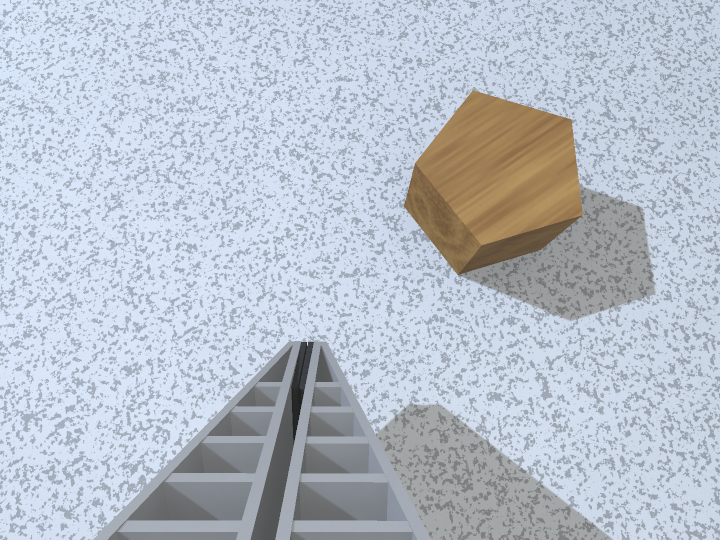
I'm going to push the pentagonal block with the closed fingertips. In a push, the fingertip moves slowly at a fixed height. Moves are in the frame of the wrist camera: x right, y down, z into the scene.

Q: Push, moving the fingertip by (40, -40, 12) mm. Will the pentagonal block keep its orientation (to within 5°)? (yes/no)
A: yes

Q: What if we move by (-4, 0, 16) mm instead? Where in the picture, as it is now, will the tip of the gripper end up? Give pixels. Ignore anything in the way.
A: (298, 358)
